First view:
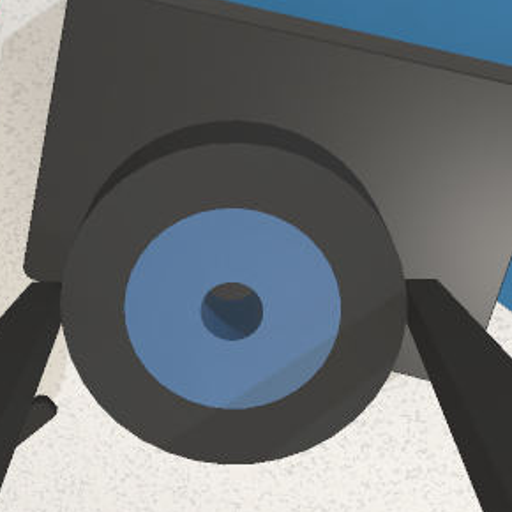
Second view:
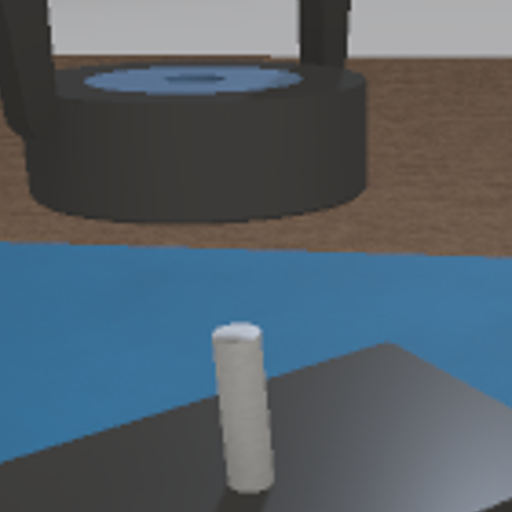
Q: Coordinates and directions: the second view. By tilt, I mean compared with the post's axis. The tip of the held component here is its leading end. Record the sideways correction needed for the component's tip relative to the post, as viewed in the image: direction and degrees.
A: Right, 3°

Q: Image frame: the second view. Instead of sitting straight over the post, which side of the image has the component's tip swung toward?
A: Left

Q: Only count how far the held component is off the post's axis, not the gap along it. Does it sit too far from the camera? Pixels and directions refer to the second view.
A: Yes.

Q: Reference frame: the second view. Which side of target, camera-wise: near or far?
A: Far.

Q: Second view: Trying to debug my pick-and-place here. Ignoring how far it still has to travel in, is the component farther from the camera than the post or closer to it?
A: Farther

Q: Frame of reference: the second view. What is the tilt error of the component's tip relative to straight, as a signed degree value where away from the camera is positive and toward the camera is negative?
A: -6°

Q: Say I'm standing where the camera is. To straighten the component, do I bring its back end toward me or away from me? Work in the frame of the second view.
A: Toward

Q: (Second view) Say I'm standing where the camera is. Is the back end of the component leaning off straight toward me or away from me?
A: Away

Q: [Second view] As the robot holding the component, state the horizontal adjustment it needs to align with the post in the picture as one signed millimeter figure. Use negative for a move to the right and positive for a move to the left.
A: -3 mm

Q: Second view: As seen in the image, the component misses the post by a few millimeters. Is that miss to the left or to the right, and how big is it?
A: To the left, 3 mm
